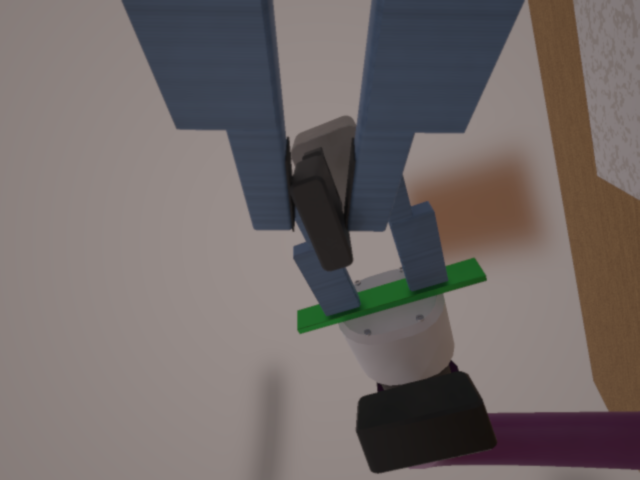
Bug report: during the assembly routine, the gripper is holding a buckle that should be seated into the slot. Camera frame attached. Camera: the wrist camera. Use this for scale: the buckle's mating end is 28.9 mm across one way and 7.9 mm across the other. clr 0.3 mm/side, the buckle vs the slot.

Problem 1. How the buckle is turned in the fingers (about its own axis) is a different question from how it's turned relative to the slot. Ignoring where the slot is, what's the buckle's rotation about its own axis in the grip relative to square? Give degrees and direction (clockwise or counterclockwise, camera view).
21° counterclockwise
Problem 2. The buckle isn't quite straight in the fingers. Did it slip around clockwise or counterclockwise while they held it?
It slipped around counterclockwise, 21 degrees.
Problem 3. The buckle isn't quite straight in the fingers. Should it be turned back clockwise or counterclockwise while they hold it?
It should be turned back clockwise, 21 degrees.
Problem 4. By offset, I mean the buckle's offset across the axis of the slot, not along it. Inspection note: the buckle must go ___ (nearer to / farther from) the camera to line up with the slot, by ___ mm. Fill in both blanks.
Farther from, 6.3 mm
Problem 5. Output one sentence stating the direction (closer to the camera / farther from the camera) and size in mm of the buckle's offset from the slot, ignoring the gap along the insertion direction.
The buckle is 6.3 mm closer to the camera.
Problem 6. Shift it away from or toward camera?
Away
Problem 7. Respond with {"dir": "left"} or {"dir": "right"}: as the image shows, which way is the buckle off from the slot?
{"dir": "left"}
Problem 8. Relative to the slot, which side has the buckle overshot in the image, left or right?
Left
